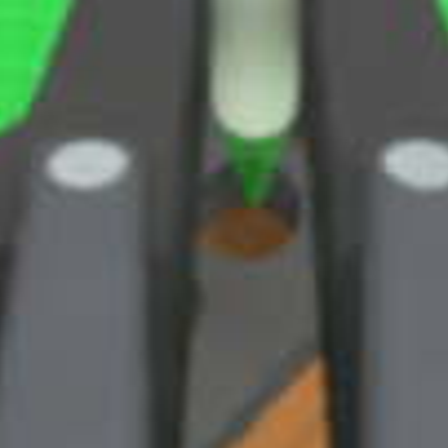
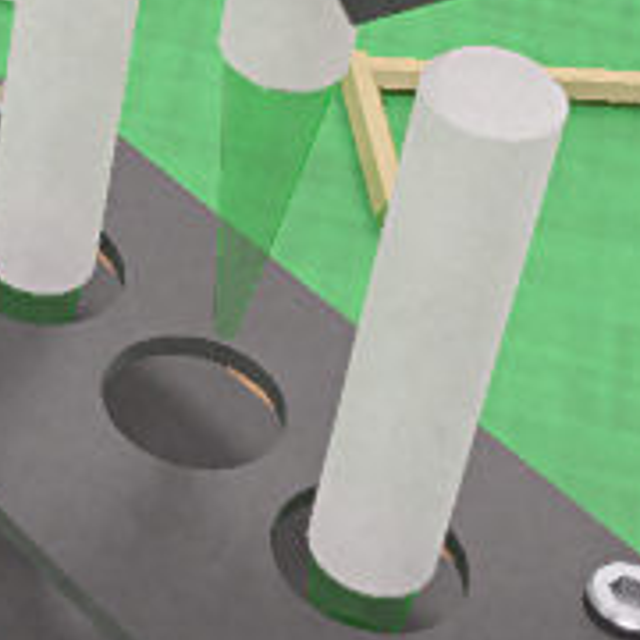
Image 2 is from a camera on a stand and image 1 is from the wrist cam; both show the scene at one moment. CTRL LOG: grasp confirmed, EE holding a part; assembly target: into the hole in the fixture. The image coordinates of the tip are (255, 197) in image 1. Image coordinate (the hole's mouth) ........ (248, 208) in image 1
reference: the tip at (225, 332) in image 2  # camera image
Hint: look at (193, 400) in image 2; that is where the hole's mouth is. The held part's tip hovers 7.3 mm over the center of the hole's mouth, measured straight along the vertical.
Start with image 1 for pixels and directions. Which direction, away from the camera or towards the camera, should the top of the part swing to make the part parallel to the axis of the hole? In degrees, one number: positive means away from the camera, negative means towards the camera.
0.0
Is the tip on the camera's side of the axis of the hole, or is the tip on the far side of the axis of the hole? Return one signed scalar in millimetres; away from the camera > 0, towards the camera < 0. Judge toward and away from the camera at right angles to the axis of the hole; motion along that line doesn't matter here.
-1.5
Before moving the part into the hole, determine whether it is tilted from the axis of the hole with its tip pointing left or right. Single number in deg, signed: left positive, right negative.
0.0
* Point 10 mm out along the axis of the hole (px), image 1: (248, 179)
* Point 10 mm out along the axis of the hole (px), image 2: (211, 313)
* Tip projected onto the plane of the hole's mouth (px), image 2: (212, 395)
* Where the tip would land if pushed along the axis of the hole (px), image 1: (255, 218)
